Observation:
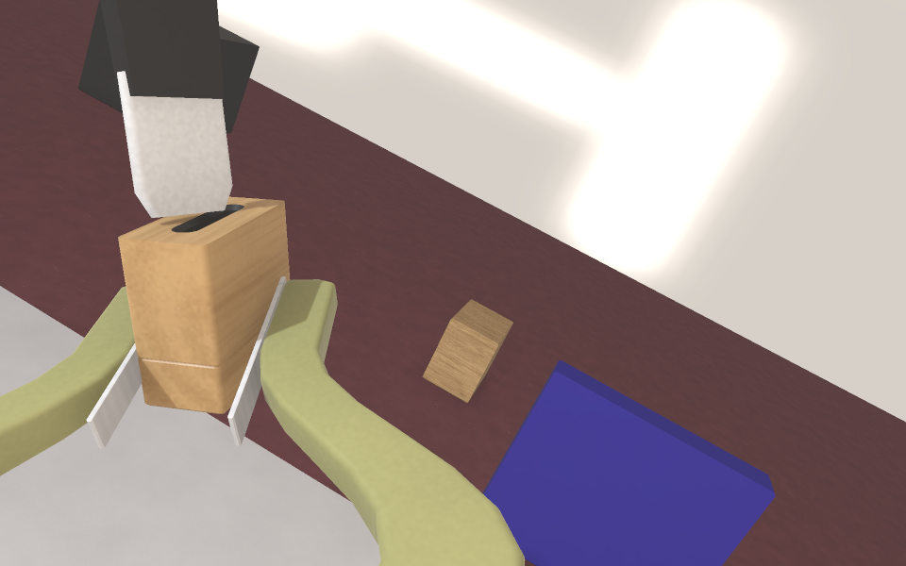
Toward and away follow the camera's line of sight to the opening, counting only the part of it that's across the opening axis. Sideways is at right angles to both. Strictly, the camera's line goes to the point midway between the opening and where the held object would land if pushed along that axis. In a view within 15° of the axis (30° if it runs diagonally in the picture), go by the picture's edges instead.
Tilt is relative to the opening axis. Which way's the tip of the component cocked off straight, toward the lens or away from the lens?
Toward
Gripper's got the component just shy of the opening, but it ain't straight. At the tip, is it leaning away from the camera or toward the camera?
Toward
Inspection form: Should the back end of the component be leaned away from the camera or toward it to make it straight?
The back end should be leaned 11° toward the camera.
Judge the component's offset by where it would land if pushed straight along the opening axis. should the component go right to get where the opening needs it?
yes
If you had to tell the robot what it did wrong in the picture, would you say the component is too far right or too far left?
I'd say it's too far left.
